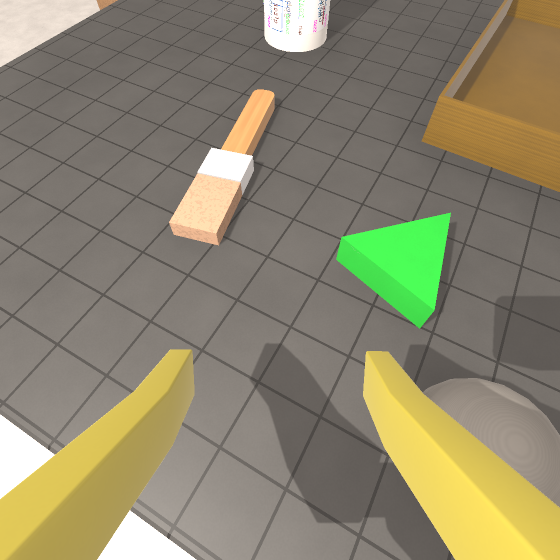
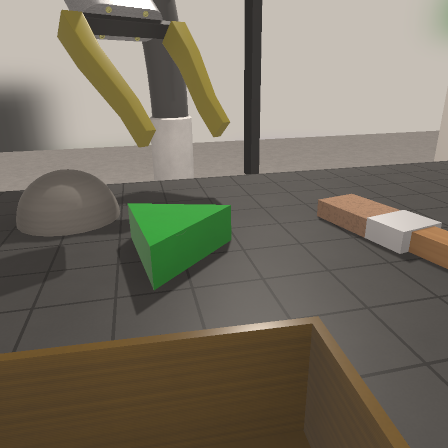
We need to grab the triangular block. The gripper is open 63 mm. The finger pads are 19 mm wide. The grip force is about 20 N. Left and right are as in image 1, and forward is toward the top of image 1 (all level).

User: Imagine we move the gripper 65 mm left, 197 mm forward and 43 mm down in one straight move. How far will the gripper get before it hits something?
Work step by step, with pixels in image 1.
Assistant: Path of the gripper's tip: (279, 373) to (192, 131)
Height above the table: 52 mm to 9 mm
After 173 mm, a finger hits the paintbrush at (248, 165).
Answer: About 173 mm
